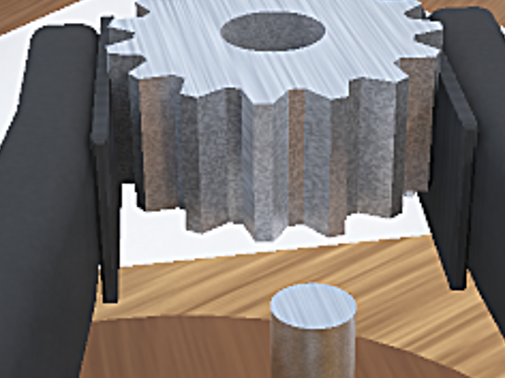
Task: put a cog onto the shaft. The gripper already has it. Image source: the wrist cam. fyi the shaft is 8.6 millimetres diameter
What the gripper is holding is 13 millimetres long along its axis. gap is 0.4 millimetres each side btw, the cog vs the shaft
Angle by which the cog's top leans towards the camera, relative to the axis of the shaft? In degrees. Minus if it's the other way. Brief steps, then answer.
Leading end at (273, 158)
10 mm back along its center line: (272, 62)
If it were straight, that would be at (272, 61)
The difference has a component of 1.4 px nearer to the camera
At about 4.11 px/mm, that's 1.4 / 4.11 = 0.3 mm
Its top leans asin(0.3 / 10) = 2° that way, so its leading end points further from the camera
=> 2
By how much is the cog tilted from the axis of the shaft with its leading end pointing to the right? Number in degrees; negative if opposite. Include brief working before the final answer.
Leading end at (273, 158)
10 mm back along its center line: (272, 62)
If it were straight, that would be at (272, 61)
The difference has a component of 0.2 px to the right
At about 10.95 px/mm, that's 0.2 / 10.95 = 0.0 mm
Its top leans asin(0.0 / 10) = 0° that way
=> 0
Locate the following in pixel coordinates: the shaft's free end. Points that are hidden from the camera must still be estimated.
(313, 305)
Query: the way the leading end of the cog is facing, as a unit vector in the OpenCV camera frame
[0.05, 0.88, 0.47]
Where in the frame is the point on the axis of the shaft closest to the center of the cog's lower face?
(314, 158)
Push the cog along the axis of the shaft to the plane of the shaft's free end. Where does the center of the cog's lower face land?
(273, 305)
